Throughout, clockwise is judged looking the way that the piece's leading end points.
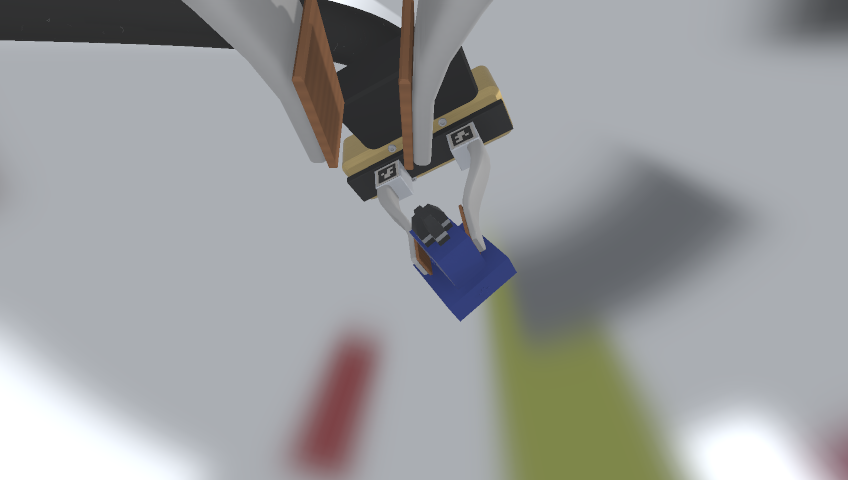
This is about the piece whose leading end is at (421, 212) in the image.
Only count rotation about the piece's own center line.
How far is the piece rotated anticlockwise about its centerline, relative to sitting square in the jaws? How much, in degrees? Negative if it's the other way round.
-24
